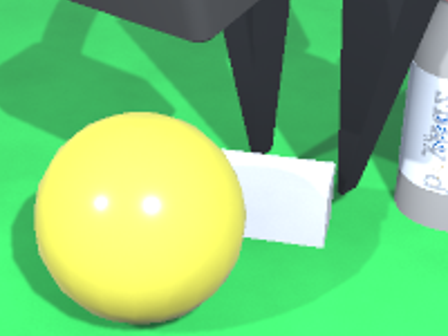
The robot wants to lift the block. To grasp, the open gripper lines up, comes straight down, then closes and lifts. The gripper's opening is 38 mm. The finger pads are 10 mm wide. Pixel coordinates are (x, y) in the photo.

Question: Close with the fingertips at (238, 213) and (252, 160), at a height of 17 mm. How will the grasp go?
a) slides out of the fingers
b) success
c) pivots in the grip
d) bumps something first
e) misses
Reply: b
